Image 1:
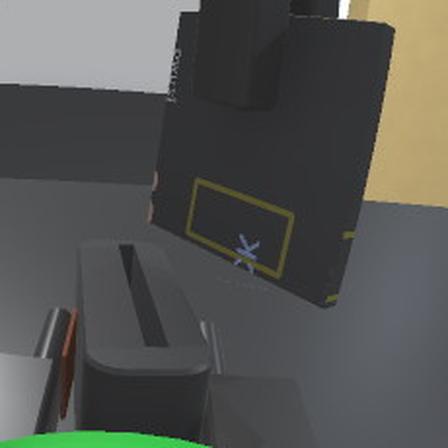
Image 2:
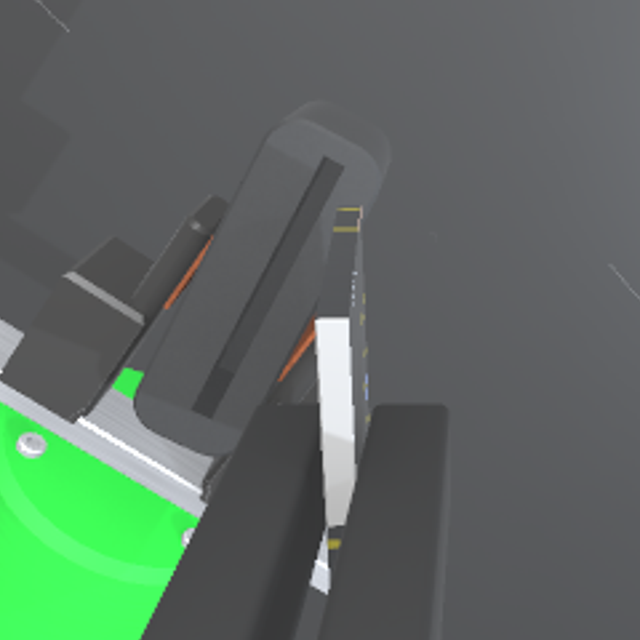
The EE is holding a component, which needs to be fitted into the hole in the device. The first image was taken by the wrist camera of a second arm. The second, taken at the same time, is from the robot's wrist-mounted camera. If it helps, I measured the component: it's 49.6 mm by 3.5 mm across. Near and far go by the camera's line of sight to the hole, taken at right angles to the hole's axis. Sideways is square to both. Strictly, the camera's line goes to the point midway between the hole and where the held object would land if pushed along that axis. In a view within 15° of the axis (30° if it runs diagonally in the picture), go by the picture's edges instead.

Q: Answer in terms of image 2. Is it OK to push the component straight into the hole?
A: Not yet. Tilt the component's rear end 4° left, pivoting on its leading end. Turn it 29° clockwise, as seen from its rear end. Move the component 17.4 mm left and 1.8 mm toward the camera. Then slide it straight in.

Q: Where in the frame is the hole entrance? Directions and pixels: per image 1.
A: [138, 285]

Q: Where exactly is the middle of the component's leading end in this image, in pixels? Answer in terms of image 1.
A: [229, 258]

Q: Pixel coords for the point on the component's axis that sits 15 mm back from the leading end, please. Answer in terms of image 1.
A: [243, 184]

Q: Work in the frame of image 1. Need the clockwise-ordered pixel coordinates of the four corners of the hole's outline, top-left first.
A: [118, 244], [133, 244], [169, 347], [145, 347]

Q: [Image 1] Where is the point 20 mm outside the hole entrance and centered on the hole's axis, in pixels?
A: [146, 184]

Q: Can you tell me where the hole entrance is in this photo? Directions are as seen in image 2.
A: [265, 291]

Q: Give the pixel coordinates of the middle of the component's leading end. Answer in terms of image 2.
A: [355, 355]

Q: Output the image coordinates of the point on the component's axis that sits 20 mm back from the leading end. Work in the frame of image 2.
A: [351, 412]

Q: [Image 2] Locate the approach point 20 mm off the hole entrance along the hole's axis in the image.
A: [238, 334]

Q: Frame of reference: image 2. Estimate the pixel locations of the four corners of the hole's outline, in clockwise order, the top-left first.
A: [323, 155], [345, 166], [211, 419], [190, 409]

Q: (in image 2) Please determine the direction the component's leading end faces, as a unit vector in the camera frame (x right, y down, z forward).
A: [-0.11, -0.27, 0.96]

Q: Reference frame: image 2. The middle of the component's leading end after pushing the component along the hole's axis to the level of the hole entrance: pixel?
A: [359, 341]

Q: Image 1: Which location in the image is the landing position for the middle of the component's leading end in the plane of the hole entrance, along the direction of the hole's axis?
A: [224, 287]

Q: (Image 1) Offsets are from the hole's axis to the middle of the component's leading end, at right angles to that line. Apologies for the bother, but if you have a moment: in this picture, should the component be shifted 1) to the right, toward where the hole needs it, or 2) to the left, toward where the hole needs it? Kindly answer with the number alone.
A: 2
